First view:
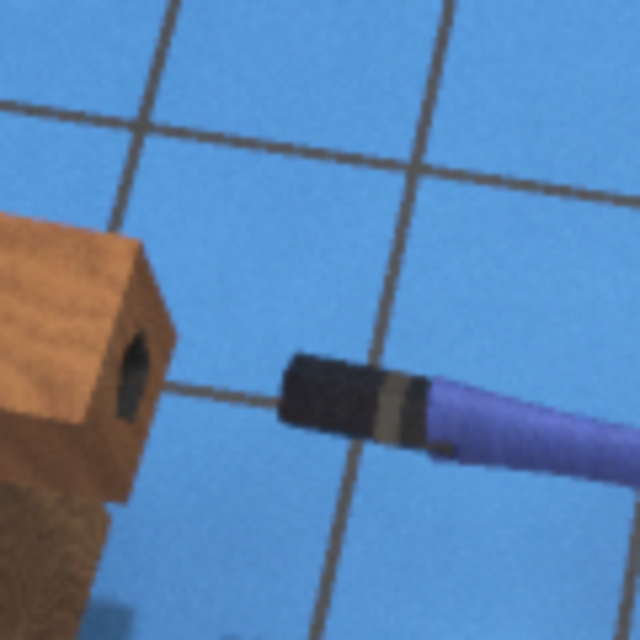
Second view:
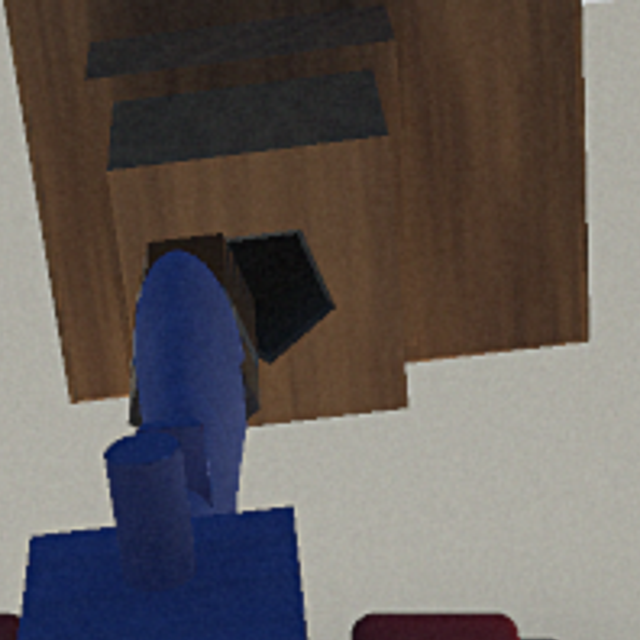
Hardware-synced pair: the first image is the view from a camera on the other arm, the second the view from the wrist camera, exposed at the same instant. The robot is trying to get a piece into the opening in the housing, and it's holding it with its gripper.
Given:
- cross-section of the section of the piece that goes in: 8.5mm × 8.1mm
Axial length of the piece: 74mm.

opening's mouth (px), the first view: (133, 377)
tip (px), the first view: (287, 391)
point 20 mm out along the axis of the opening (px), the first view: (318, 413)
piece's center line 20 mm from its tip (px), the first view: (465, 425)
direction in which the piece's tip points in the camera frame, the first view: [-0.98, -0.19, 0.02]
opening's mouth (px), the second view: (262, 293)
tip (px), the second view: (191, 285)
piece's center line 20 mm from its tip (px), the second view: (191, 399)
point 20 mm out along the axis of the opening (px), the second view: (271, 397)
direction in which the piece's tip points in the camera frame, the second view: [0.00, -0.58, 0.81]
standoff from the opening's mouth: 14.6 mm
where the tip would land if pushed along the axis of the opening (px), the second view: (190, 216)
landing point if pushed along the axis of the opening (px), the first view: (157, 365)

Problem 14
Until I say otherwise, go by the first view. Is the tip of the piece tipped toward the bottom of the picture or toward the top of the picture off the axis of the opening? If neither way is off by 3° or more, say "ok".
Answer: ok

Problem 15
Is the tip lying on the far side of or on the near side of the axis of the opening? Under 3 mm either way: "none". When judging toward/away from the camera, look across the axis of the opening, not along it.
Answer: far side

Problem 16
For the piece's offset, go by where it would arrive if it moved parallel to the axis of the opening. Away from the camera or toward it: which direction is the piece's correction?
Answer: Toward the camera.

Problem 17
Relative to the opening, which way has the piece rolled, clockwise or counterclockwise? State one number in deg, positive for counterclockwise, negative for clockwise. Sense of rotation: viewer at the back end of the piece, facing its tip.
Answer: 0
